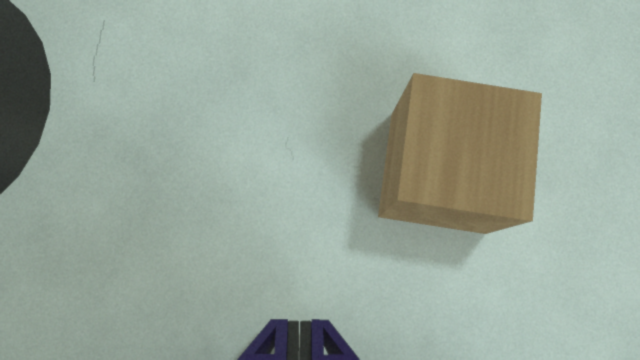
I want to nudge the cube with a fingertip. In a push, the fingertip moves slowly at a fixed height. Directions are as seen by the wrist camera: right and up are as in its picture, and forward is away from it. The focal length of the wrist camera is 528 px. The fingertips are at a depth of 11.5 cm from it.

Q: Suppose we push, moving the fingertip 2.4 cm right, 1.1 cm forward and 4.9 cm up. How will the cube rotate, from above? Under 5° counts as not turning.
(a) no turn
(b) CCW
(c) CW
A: c

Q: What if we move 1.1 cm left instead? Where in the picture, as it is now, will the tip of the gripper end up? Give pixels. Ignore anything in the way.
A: (249, 326)
